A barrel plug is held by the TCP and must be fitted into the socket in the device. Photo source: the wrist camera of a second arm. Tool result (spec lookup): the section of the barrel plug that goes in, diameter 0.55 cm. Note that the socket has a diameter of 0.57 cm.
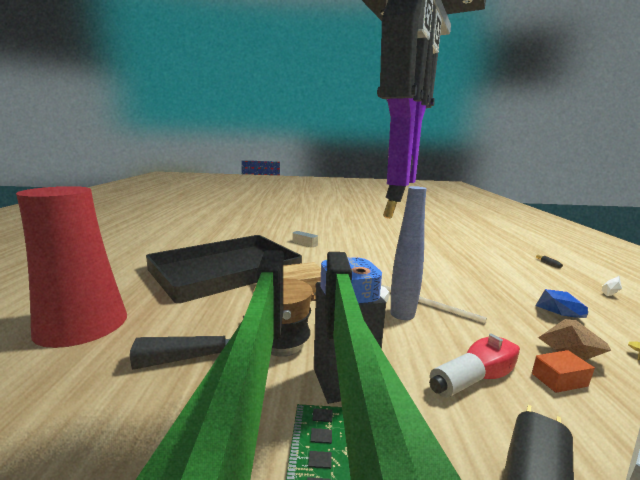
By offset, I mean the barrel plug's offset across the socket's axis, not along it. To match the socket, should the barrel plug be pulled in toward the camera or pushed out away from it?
Pulled in
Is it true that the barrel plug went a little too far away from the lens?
Yes
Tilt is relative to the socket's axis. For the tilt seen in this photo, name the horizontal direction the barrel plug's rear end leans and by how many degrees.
Right, 12°
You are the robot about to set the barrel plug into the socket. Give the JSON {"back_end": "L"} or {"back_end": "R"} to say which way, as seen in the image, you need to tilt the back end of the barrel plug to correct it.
{"back_end": "L"}
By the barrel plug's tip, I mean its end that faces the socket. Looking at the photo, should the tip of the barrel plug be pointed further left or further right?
It should be pointed further right.
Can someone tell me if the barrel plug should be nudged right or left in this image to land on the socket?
It should be nudged left.
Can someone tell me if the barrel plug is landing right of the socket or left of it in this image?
It's landing right of it.
